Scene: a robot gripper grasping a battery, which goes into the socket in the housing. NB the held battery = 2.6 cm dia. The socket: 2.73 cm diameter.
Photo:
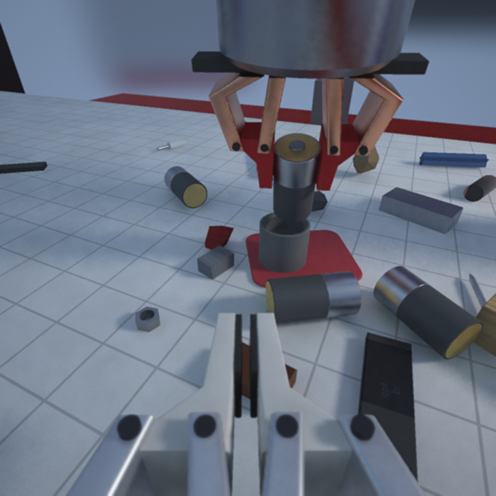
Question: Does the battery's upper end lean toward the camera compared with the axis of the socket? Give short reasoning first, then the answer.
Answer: If it were straight, the battery would be seen about 63° from end-on
It's seen about 42° from end-on
Its upper end leans 63 - 42 = 21° toward the camera, so its leading end points away from the camera
So: Yes
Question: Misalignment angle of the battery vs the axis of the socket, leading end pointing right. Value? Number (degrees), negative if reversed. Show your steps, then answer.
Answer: Leading end at [292, 208]
50 mm back along its center line: [297, 146]
If it were straight, that would be at [299, 132]
The difference has a component of 1.0 px left
At about 1.77 px/mm, that's 1.0 / 1.77 = 0.6 mm
Its upper end leans asin(0.6 / 50) = 1° that way, so its leading end points right
So: 1
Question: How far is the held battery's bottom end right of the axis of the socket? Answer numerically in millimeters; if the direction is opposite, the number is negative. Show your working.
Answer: Leading end at [292, 208], socket at [284, 223]
Gap along the axis ≈ 10.5 mm
Pushed straight in, it lands at [291, 221]
Its miss has a component of 5.9 px right
Scale that way ≈ 1.45 px/mm
Offset = 5.9 / 1.45 = 4.1 mm
So: 4.1
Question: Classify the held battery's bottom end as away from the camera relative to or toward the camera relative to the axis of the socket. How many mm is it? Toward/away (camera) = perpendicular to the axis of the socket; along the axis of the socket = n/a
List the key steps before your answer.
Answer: Leading end at [292, 208], socket at [284, 223]
Gap along the axis ≈ 10.5 mm
Pushed straight in, it lands at [291, 221]
Its miss has a component of 1.9 px away from the camera
Scale that way ≈ 0.71 px/mm
Offset = 1.9 / 0.71 = 2.7 mm
So: 2.7 mm away
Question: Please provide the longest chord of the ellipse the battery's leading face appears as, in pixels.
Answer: 39
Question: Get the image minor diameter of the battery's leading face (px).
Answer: 28
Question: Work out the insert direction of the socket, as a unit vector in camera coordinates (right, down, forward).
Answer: [0.00, 0.82, 0.57]
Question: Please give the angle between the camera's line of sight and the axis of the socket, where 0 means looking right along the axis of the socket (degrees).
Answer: 60
